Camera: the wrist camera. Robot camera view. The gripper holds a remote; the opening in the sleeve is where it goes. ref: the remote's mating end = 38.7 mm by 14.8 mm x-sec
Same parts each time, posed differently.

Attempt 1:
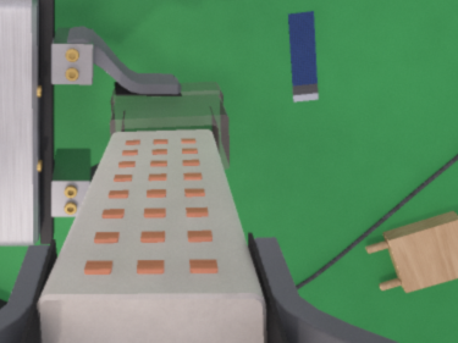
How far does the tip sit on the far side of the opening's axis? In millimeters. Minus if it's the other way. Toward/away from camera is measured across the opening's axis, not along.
-3.2
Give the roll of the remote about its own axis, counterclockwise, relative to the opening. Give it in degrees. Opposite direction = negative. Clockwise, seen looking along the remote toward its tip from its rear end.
0
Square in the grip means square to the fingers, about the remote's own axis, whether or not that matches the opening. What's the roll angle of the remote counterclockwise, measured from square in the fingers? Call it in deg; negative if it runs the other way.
0
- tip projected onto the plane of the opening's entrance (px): (161, 138)
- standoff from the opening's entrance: 10.3 mm

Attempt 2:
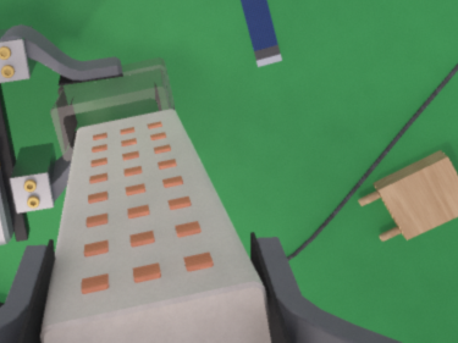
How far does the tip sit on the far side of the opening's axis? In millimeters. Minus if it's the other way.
-2.1
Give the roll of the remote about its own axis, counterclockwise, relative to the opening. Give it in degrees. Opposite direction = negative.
-2
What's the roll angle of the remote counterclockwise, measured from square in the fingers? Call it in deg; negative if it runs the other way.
8
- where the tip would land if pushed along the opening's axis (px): (130, 122)
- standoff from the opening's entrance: 14.1 mm
